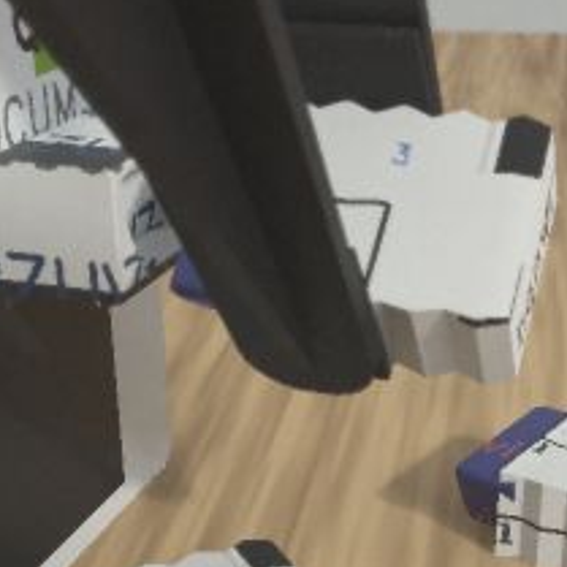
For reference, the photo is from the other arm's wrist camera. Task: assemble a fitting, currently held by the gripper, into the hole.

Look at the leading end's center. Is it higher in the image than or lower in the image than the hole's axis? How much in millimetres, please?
Lower, 2 mm
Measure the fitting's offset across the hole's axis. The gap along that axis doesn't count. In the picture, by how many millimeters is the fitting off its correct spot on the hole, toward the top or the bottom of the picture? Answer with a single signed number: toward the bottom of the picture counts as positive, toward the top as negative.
+2 mm
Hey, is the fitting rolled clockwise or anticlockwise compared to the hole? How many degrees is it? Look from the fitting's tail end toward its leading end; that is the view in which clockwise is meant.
Anticlockwise, 37 deg
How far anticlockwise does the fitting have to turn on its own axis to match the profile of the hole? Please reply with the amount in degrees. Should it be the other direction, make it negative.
-37
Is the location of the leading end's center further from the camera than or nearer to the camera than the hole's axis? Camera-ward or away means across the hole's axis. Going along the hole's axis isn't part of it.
Nearer
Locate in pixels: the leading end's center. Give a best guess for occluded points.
(214, 219)
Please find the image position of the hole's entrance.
(175, 202)
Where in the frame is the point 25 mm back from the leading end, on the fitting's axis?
(366, 236)
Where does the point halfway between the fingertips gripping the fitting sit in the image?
(356, 265)
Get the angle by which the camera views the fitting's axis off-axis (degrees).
68 deg
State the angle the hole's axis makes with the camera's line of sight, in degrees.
66 deg
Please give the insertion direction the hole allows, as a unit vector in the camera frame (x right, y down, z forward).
[-0.95, -0.14, 0.28]
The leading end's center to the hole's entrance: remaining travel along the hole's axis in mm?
12 mm
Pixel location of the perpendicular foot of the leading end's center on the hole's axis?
(244, 209)
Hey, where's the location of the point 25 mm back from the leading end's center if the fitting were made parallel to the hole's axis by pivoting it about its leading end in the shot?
(365, 234)
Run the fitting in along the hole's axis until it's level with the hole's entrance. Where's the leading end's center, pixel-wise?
(142, 212)
